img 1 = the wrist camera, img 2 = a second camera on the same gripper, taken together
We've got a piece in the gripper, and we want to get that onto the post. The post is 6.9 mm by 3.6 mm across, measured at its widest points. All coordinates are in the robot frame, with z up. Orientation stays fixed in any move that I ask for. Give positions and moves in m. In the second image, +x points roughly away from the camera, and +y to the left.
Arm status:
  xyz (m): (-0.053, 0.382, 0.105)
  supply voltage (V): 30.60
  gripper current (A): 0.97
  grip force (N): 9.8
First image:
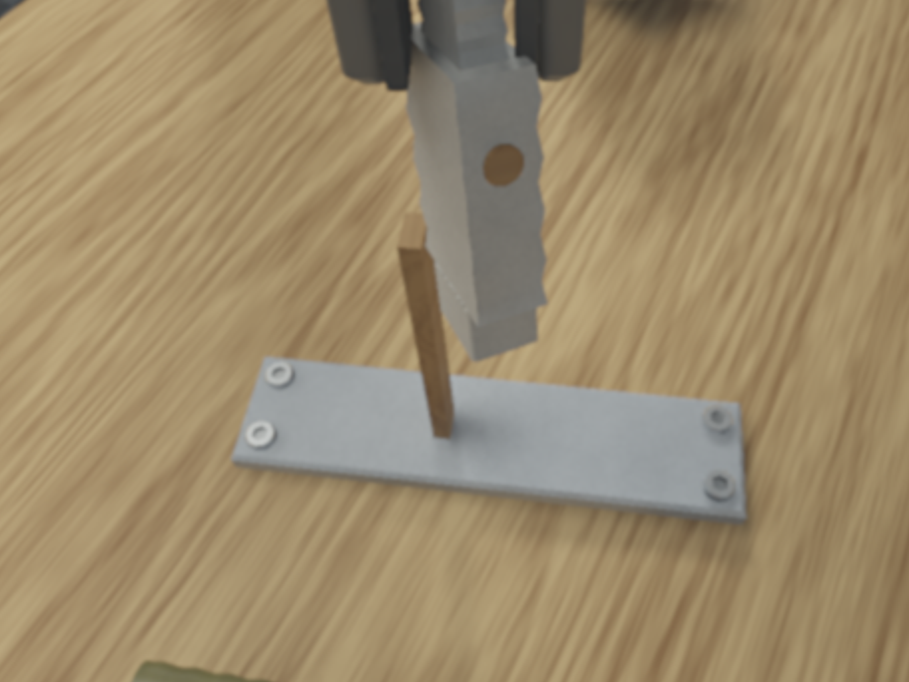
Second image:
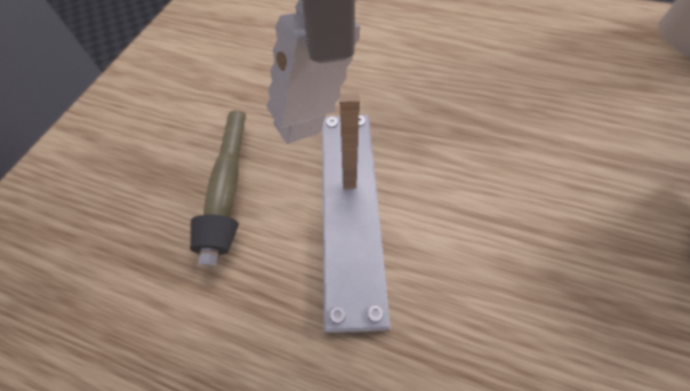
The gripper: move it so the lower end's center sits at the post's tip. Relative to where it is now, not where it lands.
(0.013, -0.018, -0.002)
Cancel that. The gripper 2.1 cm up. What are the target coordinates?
(-0.053, 0.382, 0.126)
